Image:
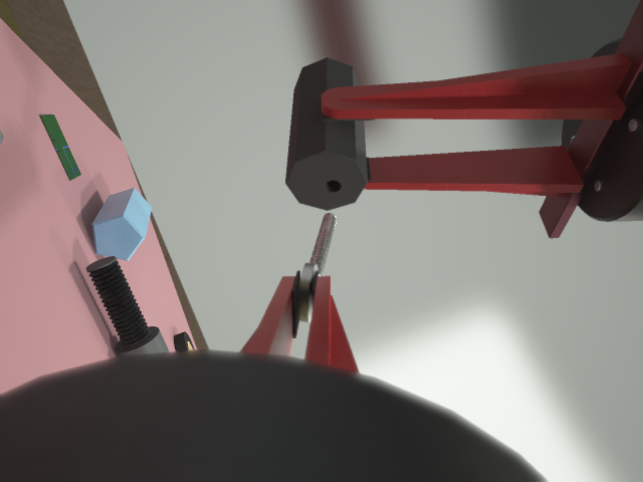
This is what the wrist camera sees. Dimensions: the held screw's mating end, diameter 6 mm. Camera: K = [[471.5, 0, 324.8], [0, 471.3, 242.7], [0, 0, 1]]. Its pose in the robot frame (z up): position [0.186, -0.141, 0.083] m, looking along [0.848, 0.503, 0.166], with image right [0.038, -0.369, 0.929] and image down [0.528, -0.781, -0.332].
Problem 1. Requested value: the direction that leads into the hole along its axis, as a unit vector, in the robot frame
[0.12, 0.92, 0.37]
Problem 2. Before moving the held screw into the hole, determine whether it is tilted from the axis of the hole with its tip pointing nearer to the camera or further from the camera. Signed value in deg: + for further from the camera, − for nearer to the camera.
8
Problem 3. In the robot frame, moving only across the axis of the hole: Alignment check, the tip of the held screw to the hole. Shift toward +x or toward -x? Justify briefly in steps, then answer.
Move to the right ≈ 1.2 mm, along [0.03, -0.38, 0.92]
Move further from the camera ≈ -8.6 mm, along [0.99, -0.10, -0.07]
x: 1.2 × 0.03 + -8.6 × 0.99 = -8.5 mm
Answer: -x
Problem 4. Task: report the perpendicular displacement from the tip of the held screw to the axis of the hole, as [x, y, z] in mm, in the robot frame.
[-8.5, 0.4, 1.7]
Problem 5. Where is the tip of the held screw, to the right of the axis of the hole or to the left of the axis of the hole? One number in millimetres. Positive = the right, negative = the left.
-1.2
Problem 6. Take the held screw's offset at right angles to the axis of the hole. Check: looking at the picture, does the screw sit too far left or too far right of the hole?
Too far left
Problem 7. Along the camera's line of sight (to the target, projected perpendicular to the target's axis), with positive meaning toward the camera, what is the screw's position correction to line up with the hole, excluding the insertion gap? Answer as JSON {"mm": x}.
{"mm": 8.6}
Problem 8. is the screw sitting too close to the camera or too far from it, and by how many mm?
too far from the camera, 8.6 mm
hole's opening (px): (333, 186)
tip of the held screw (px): (330, 217)
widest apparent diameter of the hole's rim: 16 px
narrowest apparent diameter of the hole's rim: 12 px
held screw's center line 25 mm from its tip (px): (318, 259)
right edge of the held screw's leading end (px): (336, 218)
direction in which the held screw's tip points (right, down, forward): [0.19, -0.68, 0.71]
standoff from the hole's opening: 10.3 mm
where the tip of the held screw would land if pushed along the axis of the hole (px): (330, 200)
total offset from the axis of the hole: 8.7 mm
